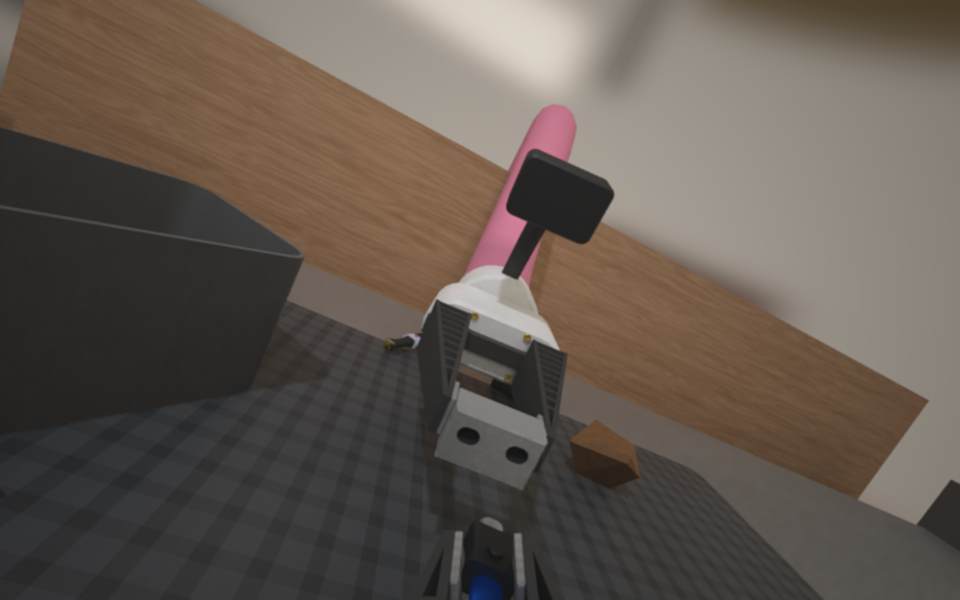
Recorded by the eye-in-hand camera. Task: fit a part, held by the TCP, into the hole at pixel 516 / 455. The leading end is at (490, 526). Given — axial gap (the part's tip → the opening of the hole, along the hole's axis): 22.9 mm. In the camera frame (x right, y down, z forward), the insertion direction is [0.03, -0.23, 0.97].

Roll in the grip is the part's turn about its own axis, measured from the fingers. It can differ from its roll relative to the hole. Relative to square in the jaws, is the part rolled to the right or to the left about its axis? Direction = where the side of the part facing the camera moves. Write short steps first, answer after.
Across its leading end, its midline runs from (479, 521) to (501, 531)
Square in the fingers, that would run from (477, 526) to (502, 527)
So it's rolled about 23° to the right
Answer: right
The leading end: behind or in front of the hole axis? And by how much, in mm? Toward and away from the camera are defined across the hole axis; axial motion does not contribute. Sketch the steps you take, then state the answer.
Leading end at (490, 526), hole at (516, 455)
Gap along the axis ≈ 22.9 mm
Pushed straight in, it lands at (490, 477)
Its miss has a component of 21.2 px away from the viewer
Scale that way ≈ 2.49 px/mm
Offset = 21.2 / 2.49 = 8.5 mm
Answer: 8.5 mm behind
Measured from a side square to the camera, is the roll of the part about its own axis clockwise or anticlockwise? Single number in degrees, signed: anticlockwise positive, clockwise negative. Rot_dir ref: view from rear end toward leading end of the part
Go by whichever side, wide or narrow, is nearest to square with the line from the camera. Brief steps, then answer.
Across its leading end, its midline runs from (479, 521) to (501, 531)
Square to the camera, that would run from (478, 525) to (502, 527)
So it's rolled about 21° clockwise
Answer: -21
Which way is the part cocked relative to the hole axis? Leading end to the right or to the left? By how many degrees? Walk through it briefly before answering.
Leading end at (490, 526)
20 mm back along its center line: (487, 580)
If it were straight, that would be at (489, 587)
The difference has a component of 2.2 px to the left
At about 3.94 px/mm, that's 2.2 / 3.94 = 0.6 mm
Its rear end leans asin(0.6 / 20) = 2° that way, so its leading end points to the right
Answer: 2 degrees right
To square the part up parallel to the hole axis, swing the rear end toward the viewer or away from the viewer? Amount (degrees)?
6 degrees away
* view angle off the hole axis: 34 degrees
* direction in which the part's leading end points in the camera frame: [0.06, -0.12, 0.99]
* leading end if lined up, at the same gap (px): (521, 501)
